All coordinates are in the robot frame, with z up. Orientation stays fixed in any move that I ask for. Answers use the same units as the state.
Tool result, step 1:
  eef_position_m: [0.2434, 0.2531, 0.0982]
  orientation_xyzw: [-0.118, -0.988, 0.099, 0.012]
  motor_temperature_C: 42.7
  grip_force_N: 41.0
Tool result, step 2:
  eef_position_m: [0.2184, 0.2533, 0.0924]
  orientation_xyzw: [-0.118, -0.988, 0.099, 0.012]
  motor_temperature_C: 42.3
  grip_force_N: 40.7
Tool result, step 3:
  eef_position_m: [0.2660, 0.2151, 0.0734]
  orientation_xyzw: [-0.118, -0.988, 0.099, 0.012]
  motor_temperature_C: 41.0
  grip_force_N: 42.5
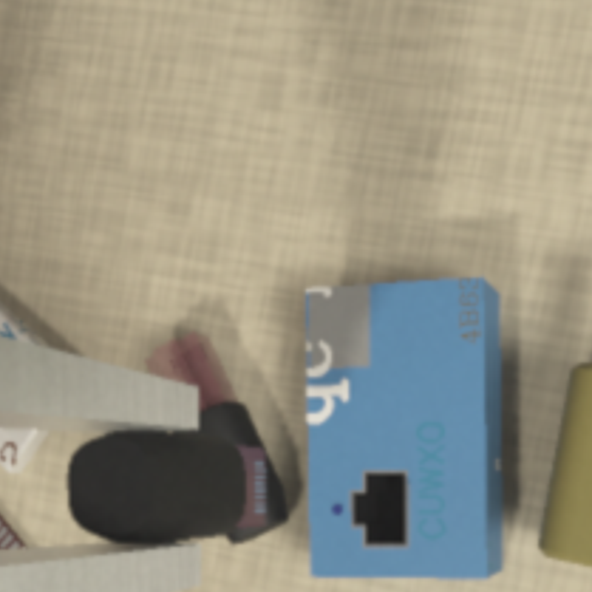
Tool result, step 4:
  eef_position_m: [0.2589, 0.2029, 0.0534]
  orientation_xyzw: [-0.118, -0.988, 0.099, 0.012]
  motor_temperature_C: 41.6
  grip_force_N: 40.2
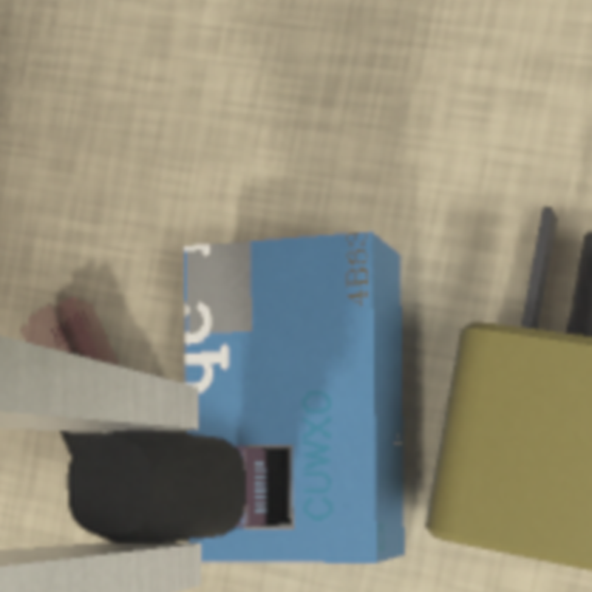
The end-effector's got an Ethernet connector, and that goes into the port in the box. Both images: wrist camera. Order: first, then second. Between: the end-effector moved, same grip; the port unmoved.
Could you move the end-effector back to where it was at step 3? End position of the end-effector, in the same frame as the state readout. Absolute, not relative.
[0.2660, 0.2151, 0.0734]

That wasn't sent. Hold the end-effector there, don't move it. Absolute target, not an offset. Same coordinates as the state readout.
[0.2589, 0.2029, 0.0534]
